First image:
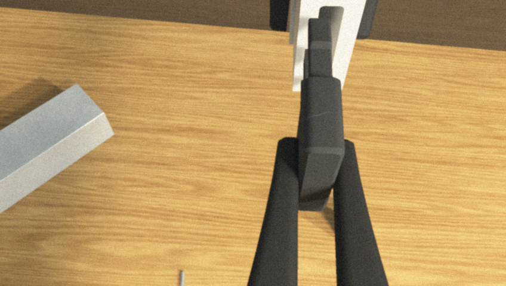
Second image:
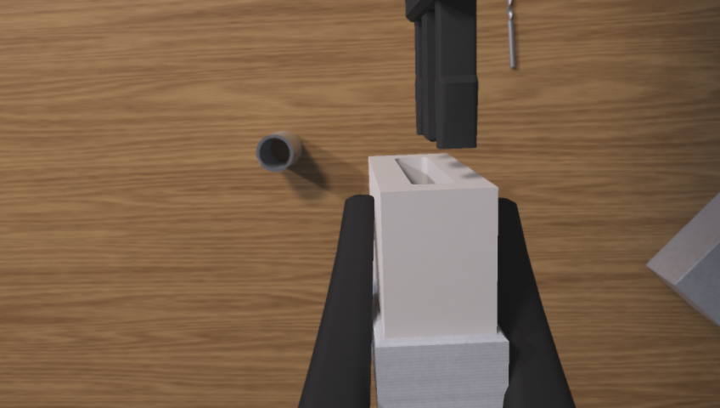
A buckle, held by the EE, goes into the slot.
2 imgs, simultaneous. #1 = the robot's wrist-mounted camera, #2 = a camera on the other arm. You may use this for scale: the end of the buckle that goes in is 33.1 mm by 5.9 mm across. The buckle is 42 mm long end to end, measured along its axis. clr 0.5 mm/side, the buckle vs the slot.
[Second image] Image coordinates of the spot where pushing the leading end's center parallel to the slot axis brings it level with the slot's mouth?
[442, 170]
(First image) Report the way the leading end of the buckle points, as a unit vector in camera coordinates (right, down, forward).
[0.06, -0.87, 0.49]
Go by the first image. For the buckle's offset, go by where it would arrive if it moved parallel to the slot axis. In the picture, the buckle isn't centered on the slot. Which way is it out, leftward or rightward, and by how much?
Leftward, 3.3 mm
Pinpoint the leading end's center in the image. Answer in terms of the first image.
[313, 55]
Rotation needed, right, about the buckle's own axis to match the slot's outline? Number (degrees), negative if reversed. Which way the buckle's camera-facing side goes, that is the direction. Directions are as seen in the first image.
0
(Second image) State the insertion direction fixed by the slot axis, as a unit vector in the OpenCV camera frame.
[0.04, 0.98, 0.20]
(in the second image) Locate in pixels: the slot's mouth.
[420, 168]
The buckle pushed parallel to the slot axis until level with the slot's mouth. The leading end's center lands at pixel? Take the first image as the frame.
[313, 42]
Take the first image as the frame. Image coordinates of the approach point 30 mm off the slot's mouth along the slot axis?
[327, 131]
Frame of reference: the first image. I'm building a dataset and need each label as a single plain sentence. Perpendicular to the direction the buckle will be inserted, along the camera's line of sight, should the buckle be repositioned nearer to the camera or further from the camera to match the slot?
It should be repositioned further from the camera.
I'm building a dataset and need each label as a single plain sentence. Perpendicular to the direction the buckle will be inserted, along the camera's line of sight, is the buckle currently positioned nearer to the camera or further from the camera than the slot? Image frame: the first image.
It is positioned nearer to the camera.
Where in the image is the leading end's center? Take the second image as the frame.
[442, 139]
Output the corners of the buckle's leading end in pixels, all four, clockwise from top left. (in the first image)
[308, 17], [330, 18], [318, 86], [300, 85]
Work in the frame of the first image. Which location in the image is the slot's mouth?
[324, 48]
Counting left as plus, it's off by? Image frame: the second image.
-4.0 mm
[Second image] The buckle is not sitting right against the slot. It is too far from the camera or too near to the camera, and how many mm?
Too near to the camera, by 2.3 mm.
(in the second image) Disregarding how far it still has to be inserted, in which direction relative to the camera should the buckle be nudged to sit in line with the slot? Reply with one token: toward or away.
away
